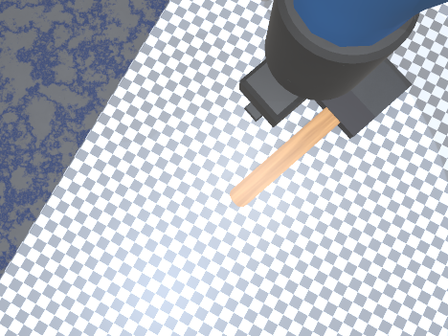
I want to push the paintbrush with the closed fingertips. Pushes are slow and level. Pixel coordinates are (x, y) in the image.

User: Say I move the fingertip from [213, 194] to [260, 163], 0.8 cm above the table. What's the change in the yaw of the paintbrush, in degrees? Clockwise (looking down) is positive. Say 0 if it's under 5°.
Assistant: 0
